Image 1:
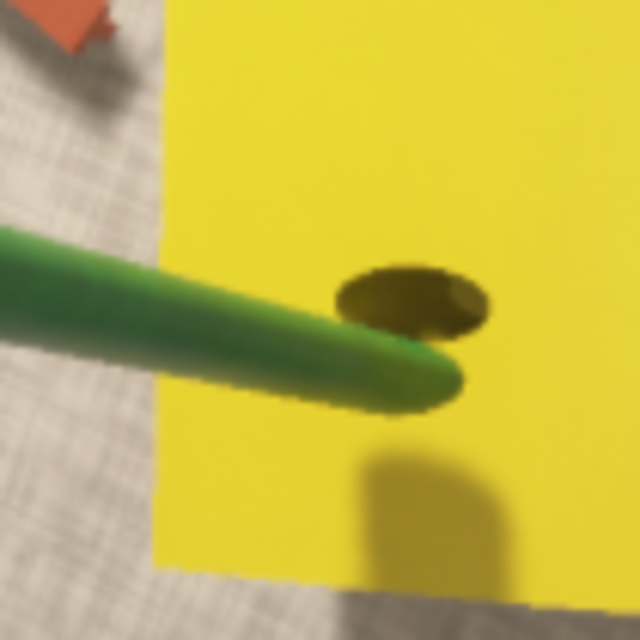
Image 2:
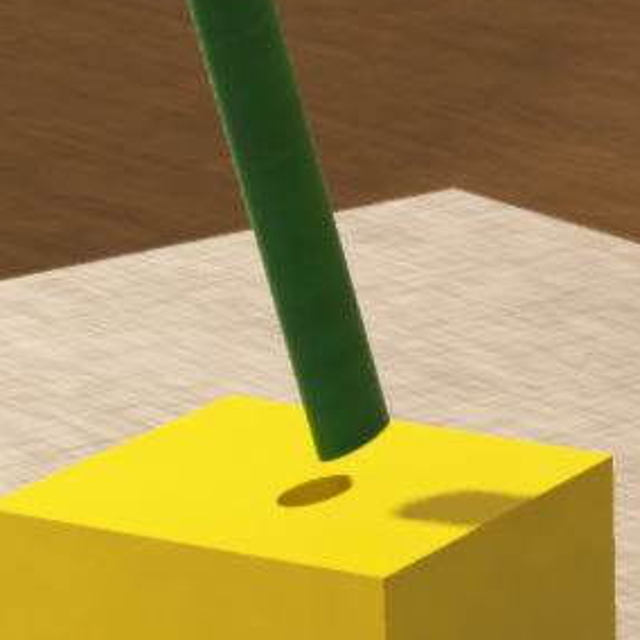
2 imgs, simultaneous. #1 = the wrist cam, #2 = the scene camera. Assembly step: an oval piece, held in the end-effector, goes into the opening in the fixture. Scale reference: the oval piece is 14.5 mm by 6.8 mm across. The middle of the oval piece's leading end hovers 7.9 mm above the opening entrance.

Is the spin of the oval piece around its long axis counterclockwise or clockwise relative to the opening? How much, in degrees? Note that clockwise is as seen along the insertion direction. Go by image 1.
0°
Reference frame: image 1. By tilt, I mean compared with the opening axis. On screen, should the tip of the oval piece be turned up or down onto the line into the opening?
up
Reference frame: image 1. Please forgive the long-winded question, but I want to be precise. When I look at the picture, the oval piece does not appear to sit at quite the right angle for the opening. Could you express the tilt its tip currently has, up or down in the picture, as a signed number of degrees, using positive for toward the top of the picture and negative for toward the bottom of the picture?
-11°
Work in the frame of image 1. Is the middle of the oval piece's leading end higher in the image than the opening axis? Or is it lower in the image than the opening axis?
Lower
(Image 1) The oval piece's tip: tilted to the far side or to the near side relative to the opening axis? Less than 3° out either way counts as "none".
Near side
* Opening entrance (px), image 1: (412,305)
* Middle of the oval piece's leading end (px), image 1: (389,377)
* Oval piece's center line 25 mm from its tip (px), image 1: (251,345)
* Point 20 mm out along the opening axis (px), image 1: (346,315)
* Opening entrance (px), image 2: (316,490)
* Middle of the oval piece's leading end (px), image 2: (354,439)
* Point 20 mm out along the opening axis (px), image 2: (310,344)
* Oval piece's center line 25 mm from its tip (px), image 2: (304,261)
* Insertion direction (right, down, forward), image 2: [-0.01, 0.96, 0.29]
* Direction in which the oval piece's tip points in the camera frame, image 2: [0.21, 0.91, 0.35]
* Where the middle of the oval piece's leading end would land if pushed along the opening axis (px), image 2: (356,496)
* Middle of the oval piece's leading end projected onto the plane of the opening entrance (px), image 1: (413,370)
